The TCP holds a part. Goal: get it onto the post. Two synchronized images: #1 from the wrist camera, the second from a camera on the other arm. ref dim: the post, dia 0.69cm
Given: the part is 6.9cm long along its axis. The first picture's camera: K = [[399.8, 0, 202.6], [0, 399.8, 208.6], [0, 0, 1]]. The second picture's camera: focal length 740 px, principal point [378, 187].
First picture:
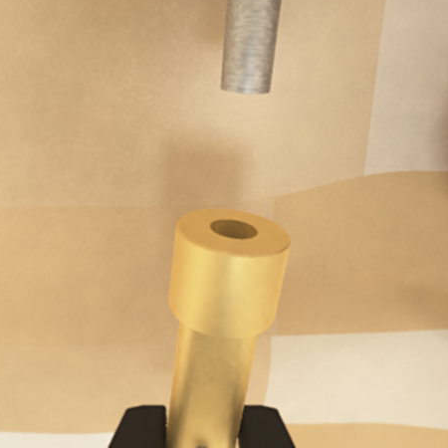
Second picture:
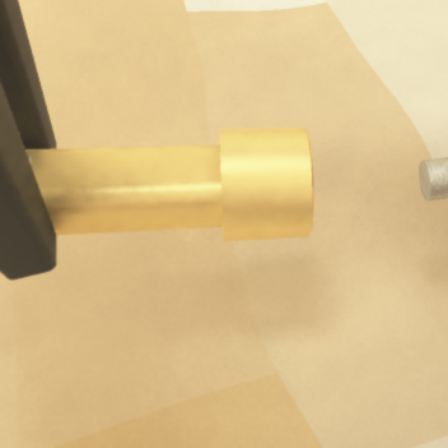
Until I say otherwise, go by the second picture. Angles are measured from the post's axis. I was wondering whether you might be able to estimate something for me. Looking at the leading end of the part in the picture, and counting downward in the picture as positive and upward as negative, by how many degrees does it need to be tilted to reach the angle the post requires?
-6°
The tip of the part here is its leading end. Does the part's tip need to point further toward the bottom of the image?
No
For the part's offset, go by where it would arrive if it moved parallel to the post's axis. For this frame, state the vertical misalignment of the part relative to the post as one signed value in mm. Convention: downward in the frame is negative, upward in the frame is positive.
+2.5 mm
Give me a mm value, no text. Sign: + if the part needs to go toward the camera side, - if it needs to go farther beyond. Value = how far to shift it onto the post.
-2.4
